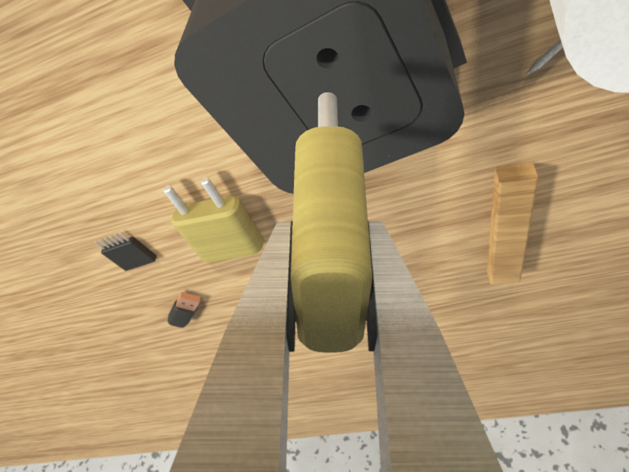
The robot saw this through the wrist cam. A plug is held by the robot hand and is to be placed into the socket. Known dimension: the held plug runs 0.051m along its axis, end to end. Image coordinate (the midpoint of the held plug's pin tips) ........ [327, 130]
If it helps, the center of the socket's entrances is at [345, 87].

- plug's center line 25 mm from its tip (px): [329, 209]
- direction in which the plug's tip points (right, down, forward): [0.00, -0.81, 0.59]
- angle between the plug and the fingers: 0 deg
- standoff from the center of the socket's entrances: 14.4 mm
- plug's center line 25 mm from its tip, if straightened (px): [325, 205]
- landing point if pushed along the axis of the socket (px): [328, 95]
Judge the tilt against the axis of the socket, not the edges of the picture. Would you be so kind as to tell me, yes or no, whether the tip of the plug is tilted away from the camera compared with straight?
No
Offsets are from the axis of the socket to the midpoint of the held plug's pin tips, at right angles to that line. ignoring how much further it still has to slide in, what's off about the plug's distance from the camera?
it's too far
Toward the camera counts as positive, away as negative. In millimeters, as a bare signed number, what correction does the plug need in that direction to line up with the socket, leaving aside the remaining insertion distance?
2.3
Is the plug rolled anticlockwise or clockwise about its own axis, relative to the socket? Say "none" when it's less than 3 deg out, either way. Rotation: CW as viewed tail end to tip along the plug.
clockwise
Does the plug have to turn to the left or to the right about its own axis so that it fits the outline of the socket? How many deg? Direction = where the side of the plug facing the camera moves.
29 deg left
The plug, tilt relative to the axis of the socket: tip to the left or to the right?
left
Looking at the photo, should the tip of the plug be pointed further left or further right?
It should be pointed further right.
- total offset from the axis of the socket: 5.0 mm
